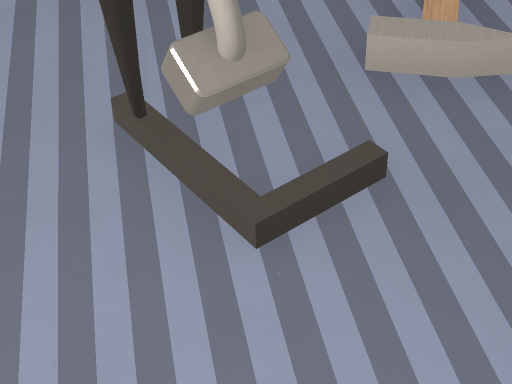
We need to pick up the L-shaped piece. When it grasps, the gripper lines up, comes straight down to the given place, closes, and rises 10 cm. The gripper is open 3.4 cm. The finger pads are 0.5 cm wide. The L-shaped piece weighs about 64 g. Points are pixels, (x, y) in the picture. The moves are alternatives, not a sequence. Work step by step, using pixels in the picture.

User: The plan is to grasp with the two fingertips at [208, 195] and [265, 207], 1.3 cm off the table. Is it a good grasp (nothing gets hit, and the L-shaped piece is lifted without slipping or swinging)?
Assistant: Way in: a finger hits the L-shaped piece at [268, 197].
Answer: No

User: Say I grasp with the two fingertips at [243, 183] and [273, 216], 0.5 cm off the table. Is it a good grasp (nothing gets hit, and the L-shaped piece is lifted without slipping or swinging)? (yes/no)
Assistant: Way in: a finger hits the L-shaped piece at [278, 198].
Answer: no
